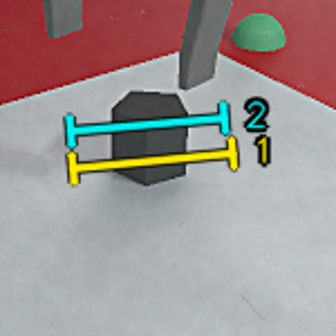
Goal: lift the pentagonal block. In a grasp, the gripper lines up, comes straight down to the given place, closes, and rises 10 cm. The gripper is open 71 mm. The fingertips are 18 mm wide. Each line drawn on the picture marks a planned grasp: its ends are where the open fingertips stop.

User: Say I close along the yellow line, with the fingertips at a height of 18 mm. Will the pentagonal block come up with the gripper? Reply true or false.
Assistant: false
